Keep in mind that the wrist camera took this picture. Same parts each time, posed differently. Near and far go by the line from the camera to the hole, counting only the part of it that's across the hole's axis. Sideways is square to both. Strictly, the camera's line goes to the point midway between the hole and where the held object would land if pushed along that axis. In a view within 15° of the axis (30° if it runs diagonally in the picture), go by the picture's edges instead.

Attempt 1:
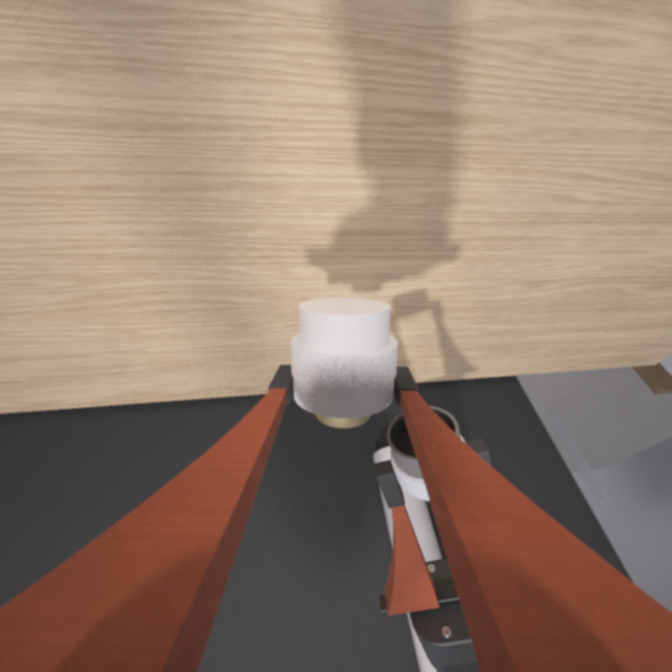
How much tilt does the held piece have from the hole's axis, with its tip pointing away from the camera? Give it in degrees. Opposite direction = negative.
-10
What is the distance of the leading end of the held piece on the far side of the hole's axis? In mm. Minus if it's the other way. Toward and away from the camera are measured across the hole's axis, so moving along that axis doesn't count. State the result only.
+10
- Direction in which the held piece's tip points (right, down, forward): [-0.01, 0.96, 0.28]

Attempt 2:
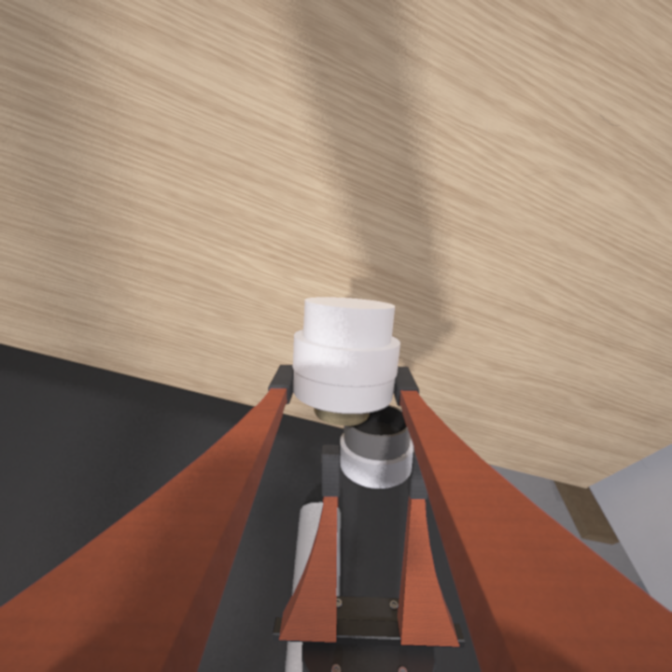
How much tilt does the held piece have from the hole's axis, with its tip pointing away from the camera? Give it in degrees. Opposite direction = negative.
-4
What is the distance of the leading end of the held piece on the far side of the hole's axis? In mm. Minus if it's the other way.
-6
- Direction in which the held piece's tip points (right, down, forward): [-0.07, 0.98, 0.21]

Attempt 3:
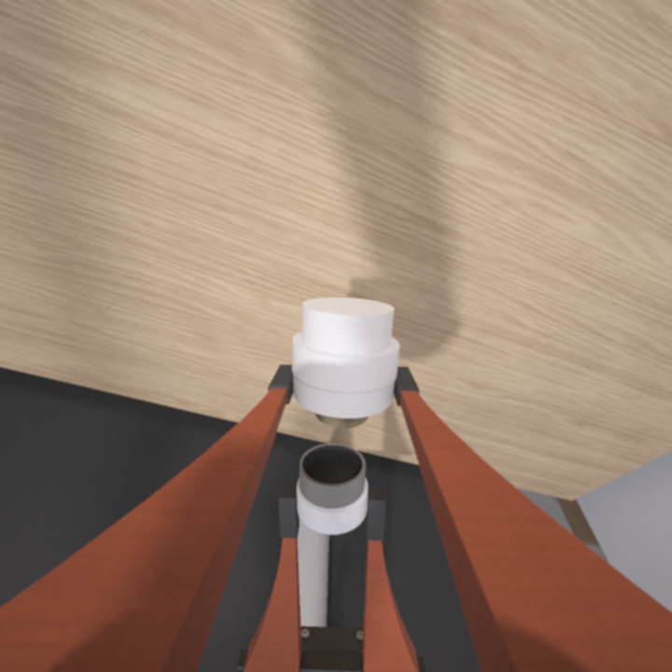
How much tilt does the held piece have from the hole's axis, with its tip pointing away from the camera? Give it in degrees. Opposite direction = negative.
0
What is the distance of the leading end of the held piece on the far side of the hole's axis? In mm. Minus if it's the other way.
0
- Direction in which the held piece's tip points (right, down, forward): [-0.05, 0.96, 0.28]

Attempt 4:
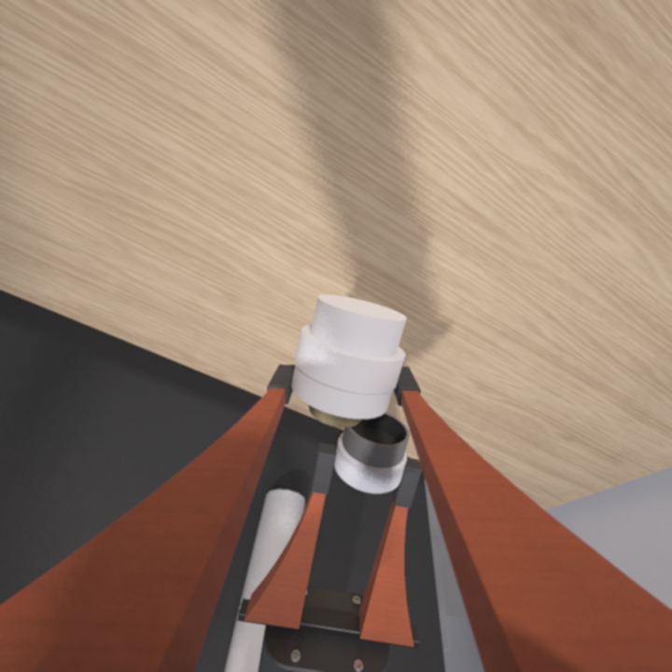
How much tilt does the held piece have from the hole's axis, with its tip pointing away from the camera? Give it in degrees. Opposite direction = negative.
-3
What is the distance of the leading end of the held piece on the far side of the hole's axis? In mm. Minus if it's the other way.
-11
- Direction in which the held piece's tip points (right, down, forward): [-0.23, 0.94, 0.25]

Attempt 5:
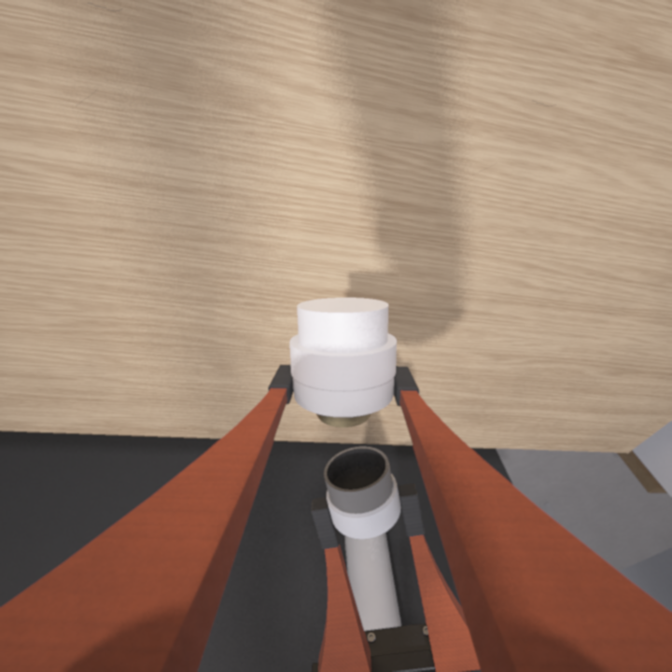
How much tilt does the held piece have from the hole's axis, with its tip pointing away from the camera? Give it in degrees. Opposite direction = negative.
0
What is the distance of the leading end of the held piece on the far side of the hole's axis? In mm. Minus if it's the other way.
+1
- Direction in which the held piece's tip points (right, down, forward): [0.01, 0.97, 0.26]

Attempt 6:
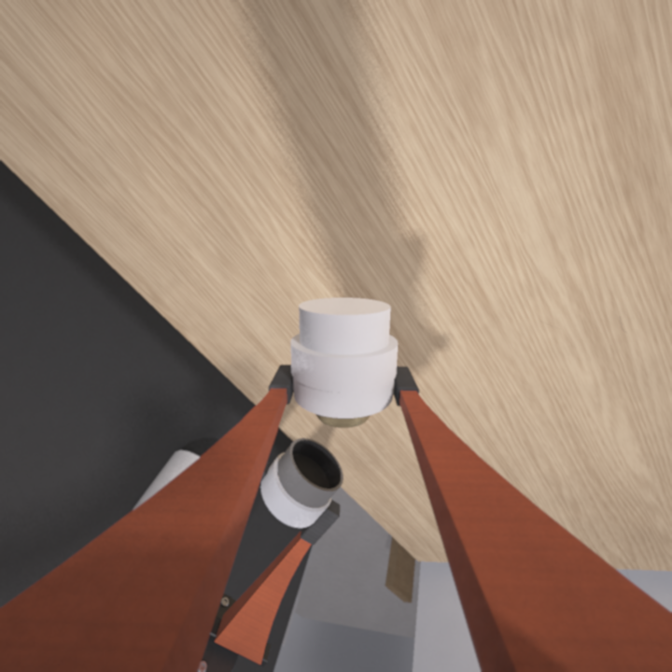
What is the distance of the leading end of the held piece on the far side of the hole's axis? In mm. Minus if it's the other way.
-4
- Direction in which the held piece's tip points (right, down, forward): [-0.01, 0.96, 0.28]
